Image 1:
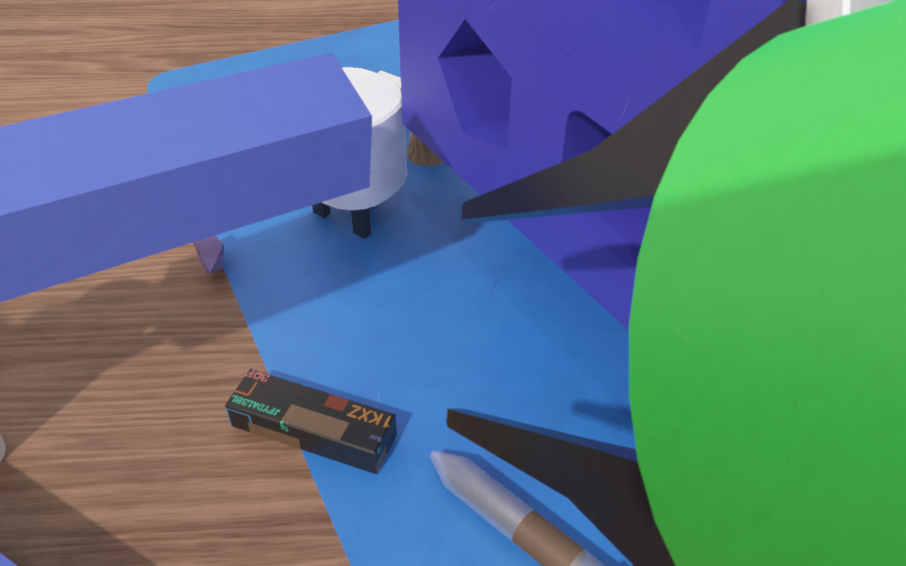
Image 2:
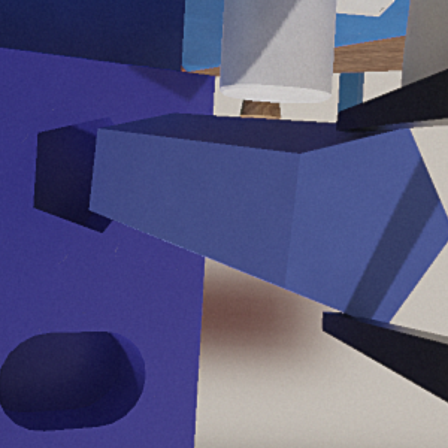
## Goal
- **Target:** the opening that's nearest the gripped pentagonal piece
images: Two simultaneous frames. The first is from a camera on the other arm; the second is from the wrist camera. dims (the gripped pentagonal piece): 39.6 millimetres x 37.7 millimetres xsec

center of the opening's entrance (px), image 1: (475, 88)
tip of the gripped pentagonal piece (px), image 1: (342, 123)
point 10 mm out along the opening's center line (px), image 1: (449, 98)
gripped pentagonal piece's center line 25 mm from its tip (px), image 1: (263, 144)
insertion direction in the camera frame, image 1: [0.83, -0.39, 0.40]
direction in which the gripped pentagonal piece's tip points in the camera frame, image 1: [0.83, -0.32, 0.46]
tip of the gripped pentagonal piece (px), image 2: (147, 174)
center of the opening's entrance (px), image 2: (87, 173)
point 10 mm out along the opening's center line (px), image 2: (95, 173)
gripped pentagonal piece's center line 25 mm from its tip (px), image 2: (177, 181)
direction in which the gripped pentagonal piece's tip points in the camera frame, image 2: [-0.51, -0.09, 0.85]
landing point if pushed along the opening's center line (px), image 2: (104, 175)
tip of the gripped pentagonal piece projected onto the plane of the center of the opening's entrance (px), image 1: (464, 79)
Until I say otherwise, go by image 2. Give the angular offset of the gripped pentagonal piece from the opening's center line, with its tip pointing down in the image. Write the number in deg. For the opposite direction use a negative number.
-5
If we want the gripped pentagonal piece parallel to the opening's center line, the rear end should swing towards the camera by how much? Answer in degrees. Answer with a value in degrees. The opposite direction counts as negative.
0
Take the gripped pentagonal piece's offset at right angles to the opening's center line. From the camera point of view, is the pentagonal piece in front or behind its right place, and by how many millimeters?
Behind, 6.0 mm
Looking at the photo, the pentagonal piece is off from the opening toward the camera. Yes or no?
No
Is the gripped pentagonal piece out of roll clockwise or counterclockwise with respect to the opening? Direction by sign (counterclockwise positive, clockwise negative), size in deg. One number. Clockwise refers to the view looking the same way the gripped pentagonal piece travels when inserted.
-1
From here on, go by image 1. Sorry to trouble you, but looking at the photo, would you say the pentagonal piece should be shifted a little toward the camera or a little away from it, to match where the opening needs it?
toward
